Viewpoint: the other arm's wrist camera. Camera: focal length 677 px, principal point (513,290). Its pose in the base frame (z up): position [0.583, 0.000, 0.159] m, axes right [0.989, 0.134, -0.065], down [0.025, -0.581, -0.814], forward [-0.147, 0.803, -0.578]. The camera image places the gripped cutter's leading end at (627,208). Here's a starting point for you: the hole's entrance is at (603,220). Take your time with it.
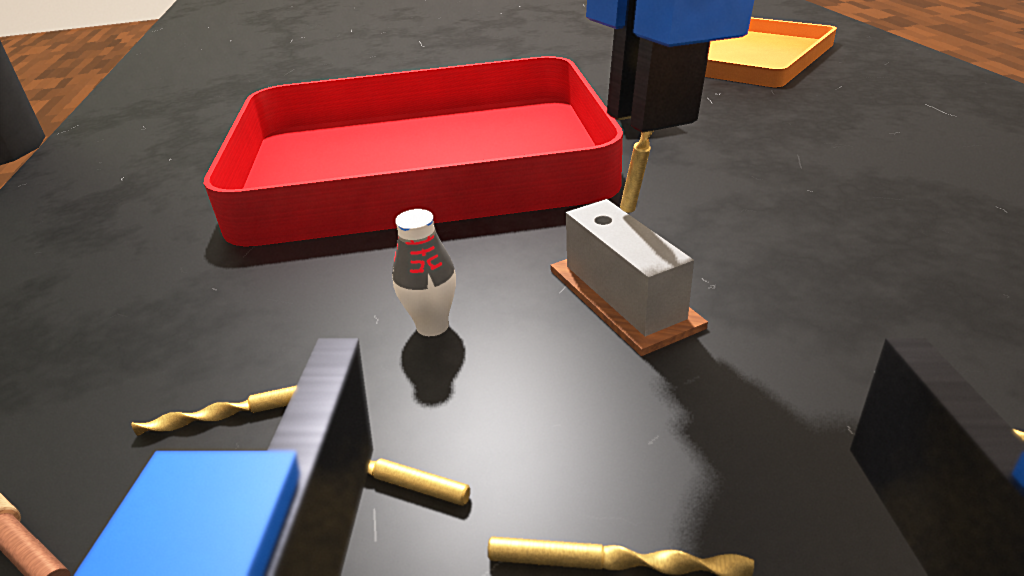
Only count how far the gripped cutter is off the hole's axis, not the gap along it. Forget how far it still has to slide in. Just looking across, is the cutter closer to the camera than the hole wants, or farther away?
farther away
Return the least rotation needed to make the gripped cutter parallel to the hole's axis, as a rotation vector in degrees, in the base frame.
[-13, -8, 0]
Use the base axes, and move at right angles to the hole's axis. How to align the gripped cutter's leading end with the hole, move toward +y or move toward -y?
-y
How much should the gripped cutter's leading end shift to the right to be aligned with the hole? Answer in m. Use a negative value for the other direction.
-0.0091
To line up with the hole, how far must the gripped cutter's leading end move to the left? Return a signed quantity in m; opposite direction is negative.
0.0091
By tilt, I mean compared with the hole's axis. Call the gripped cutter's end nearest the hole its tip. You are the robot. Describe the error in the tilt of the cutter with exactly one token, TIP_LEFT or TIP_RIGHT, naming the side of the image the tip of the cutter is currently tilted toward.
TIP_LEFT
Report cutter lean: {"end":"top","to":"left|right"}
{"end":"top","to":"right"}
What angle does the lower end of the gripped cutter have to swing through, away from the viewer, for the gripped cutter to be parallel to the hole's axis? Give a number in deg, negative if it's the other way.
-13
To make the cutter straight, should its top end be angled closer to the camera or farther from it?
It should be angled farther from the camera.
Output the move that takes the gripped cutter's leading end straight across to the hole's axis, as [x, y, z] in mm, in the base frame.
[-9.1, -4.7, 0.0]
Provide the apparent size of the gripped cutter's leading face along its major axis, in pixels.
12
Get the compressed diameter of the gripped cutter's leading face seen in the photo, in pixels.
8
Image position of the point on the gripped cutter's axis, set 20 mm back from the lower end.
(637,167)
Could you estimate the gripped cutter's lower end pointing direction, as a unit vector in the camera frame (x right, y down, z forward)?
[-0.05, 0.65, 0.75]
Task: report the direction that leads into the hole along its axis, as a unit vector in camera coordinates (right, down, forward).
[0.07, 0.81, 0.58]
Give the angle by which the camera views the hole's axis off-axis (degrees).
60
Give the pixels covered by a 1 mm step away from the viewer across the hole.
1.3
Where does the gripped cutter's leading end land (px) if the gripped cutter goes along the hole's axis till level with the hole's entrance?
(627,214)
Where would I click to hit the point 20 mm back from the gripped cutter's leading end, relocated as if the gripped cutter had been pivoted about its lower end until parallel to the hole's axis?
(629,160)
